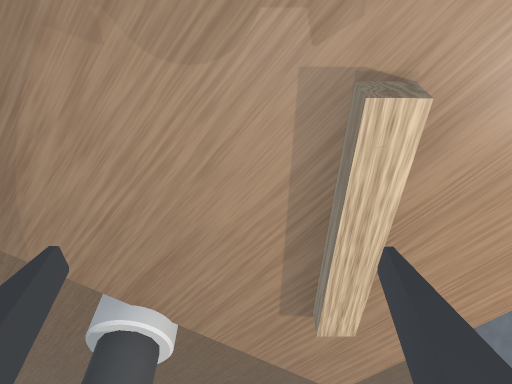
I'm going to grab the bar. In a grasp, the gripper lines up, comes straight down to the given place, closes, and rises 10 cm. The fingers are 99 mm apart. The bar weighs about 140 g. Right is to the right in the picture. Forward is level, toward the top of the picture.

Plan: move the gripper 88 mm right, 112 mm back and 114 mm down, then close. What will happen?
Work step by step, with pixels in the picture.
Open fingertips: (291, 245) and (420, 245)
Their height above the table: 22 mm
Way in: clear.
The fingers overlap it by 5 mm from their tips.
Width at the pads: 36 mm
Once gripped, the pads press on it head-on.
Weight: about 140 g
Center of mass: (355, 237), 0 mm horizontally from the middle of where it's gripped
The pads can hold that.
Answer: It's held firmly, and lifts cleanly.

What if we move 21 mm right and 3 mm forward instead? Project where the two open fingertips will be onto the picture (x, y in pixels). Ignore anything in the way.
(128, 250) and (450, 250)
